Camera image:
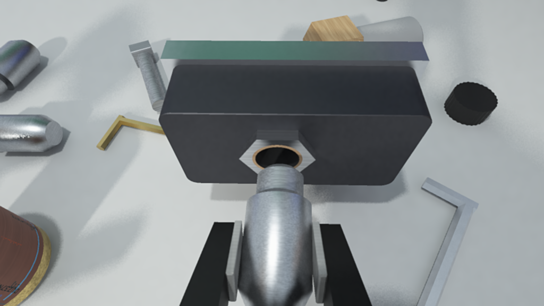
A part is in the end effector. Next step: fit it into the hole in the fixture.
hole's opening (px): (277, 159)
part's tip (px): (280, 172)
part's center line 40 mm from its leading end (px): (275, 282)
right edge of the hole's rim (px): (299, 159)
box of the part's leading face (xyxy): [265, 163, 296, 179]
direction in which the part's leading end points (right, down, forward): [0.06, -0.84, 0.55]
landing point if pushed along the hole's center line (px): (280, 156)
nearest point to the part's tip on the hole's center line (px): (277, 174)
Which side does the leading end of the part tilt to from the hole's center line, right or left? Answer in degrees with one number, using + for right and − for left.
2
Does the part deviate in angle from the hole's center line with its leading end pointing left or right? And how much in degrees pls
right, 2°
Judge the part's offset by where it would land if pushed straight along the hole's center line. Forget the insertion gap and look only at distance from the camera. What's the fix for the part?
Move it away from the camera.
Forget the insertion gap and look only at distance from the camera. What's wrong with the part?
Too close to the camera.
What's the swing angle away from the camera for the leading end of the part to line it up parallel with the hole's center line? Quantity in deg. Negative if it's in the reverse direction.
0
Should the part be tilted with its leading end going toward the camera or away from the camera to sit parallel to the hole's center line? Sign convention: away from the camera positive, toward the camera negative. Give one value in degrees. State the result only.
0
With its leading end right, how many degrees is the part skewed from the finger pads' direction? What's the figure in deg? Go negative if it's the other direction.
2
